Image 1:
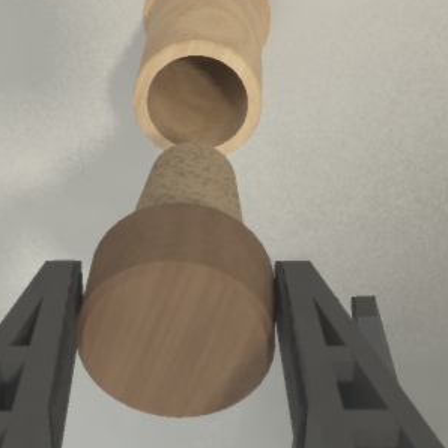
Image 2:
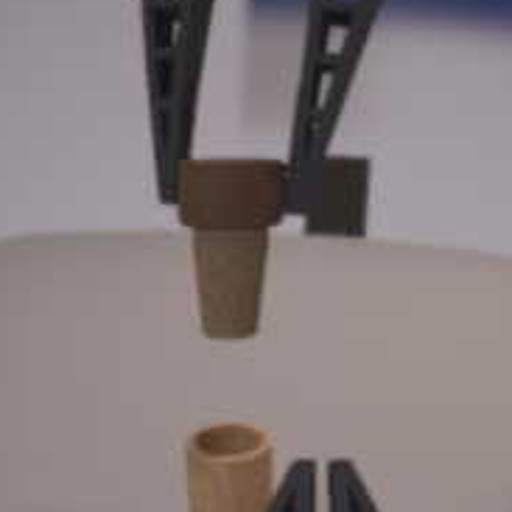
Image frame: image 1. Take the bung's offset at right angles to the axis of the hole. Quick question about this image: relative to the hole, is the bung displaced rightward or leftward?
It's displaced rightward.
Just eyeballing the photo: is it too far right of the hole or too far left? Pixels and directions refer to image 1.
It's too far right.
